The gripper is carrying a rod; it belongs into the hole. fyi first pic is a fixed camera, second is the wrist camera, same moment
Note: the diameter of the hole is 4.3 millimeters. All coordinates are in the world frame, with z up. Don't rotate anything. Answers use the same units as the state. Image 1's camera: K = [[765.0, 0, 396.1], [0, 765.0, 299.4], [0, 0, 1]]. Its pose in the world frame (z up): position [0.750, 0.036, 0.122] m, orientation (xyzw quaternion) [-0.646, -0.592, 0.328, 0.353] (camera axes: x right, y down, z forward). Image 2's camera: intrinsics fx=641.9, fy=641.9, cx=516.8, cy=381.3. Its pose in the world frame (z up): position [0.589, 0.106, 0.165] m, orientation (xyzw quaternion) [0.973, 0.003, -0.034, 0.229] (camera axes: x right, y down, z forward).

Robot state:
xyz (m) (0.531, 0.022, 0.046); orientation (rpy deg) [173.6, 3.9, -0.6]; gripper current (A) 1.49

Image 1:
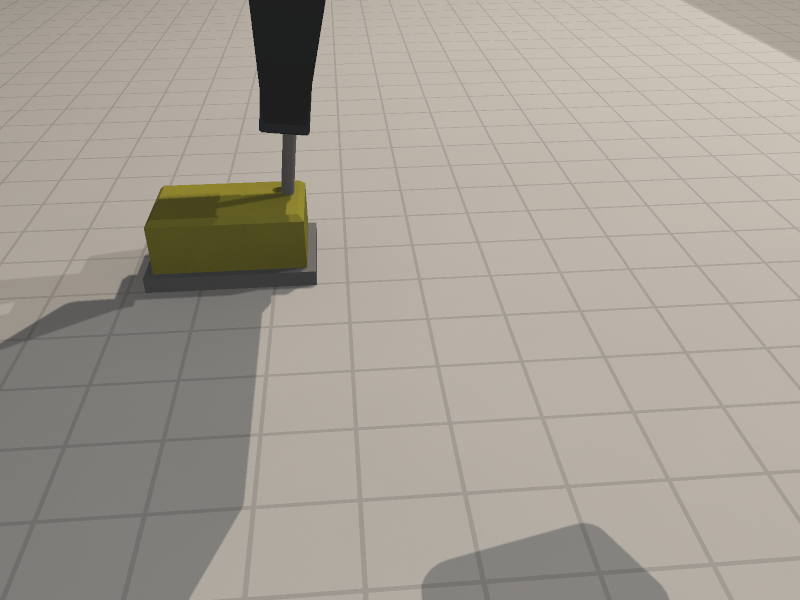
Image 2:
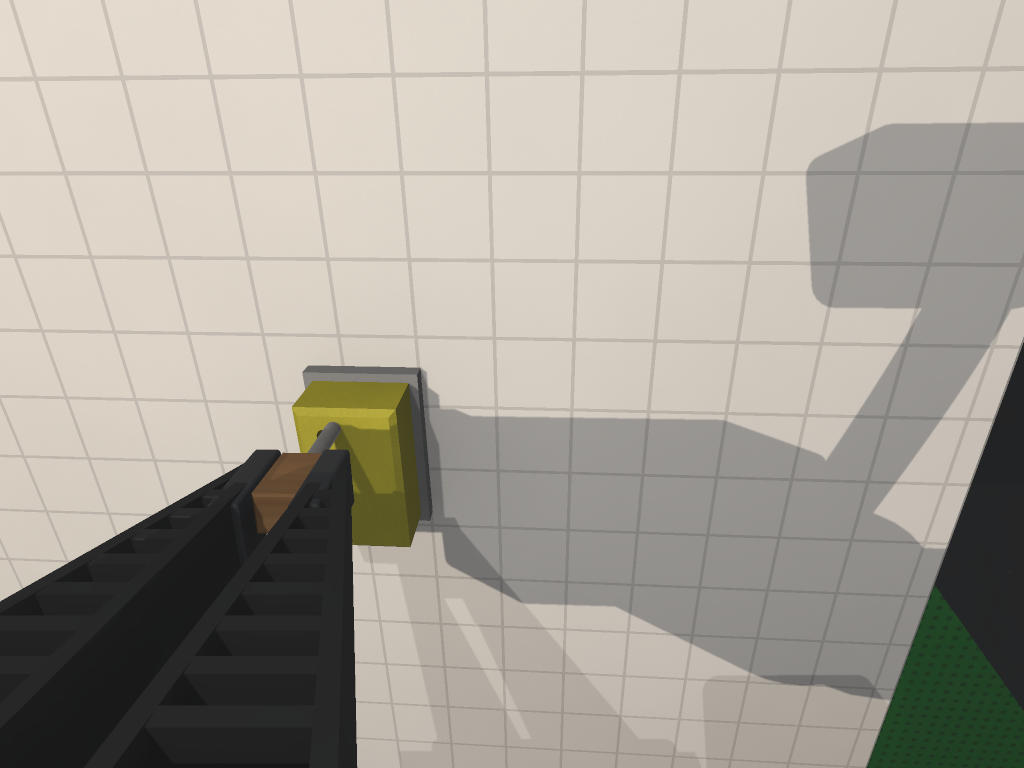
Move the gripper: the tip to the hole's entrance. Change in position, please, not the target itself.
(-0.003, -0.003, 0.000)

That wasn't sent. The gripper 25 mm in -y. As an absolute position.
(0.531, -0.003, 0.046)
